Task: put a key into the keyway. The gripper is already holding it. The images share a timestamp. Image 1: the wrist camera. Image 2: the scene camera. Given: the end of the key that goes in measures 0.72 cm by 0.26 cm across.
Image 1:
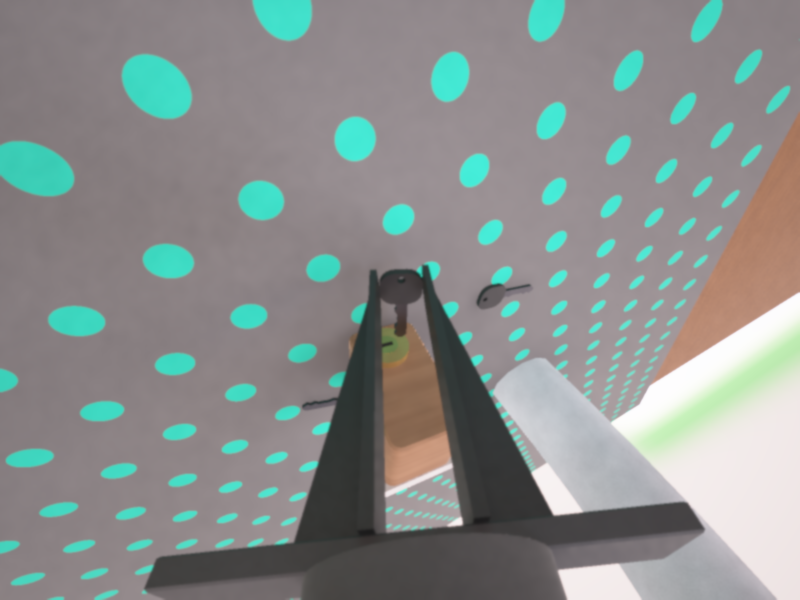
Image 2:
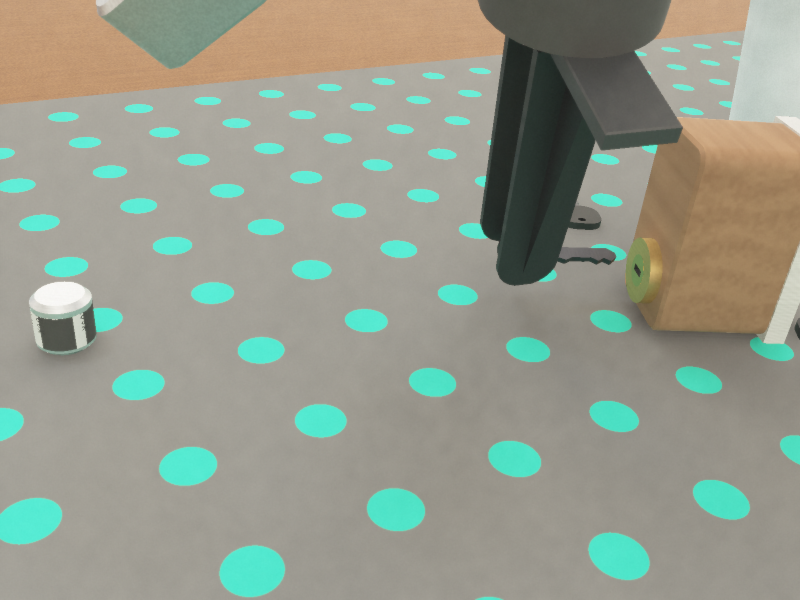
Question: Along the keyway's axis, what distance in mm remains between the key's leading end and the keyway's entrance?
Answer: 8.1 mm
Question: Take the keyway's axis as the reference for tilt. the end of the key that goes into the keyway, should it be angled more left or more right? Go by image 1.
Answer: left
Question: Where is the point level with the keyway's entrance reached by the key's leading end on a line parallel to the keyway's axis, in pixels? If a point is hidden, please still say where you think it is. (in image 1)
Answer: [398, 344]
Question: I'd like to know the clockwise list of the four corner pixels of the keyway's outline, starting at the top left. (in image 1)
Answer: [380, 344], [391, 341], [393, 344], [381, 347]
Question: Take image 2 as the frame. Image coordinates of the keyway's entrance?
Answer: [637, 270]
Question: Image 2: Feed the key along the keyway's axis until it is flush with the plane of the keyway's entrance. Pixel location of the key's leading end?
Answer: [633, 257]
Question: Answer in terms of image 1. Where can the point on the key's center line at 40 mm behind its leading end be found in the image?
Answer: [401, 285]
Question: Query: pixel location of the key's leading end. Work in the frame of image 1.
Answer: [400, 335]
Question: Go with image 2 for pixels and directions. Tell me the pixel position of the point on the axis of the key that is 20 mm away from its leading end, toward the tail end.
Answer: [569, 255]
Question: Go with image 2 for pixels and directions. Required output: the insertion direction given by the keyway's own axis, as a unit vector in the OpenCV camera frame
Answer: [1.00, 0.04, 0.09]
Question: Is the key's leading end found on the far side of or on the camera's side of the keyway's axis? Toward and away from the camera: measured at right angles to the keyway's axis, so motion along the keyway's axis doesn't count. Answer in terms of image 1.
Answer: Far side
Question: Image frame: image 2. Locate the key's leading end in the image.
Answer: [614, 256]
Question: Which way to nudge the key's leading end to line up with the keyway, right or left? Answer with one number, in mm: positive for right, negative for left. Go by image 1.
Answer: -7.0
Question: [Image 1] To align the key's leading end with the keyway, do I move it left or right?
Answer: Left
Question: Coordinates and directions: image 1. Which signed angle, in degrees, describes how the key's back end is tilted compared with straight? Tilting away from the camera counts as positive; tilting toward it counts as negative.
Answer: -4°
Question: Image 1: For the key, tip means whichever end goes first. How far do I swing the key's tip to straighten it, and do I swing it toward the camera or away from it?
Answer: 4°, toward the camera
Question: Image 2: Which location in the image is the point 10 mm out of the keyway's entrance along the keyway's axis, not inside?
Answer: [613, 269]
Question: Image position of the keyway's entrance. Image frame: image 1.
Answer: [386, 344]
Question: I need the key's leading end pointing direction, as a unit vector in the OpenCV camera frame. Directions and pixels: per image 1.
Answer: [-0.02, 0.70, 0.71]
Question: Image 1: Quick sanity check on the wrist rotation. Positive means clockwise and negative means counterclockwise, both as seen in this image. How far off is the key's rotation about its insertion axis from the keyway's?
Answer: 19°
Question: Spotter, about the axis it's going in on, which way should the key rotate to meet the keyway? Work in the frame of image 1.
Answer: Counterclockwise
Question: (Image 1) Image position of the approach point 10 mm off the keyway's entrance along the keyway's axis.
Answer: [388, 333]
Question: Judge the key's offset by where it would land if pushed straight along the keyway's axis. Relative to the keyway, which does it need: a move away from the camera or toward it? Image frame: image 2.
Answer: toward
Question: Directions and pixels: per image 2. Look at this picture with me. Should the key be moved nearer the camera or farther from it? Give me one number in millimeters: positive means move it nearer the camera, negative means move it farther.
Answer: +5.0 mm
